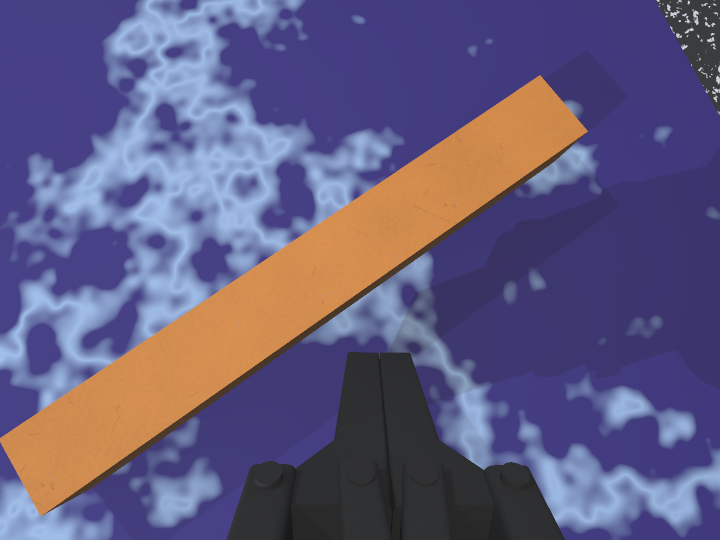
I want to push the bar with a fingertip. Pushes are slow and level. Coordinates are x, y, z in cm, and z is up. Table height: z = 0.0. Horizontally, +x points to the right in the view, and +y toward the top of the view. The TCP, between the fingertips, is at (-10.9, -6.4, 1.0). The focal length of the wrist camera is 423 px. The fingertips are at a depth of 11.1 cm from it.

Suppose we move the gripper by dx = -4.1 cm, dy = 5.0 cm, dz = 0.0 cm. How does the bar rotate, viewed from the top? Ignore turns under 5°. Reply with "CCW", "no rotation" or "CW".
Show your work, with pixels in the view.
The push goes from (377, 389) to (230, 205).
In the view, it goes mostly up.
The center of mass is at (318, 279).
The push's line passes left of the center of mass.
Pushing up, left of the center of mass, turns it clockwise.
Answer: CW
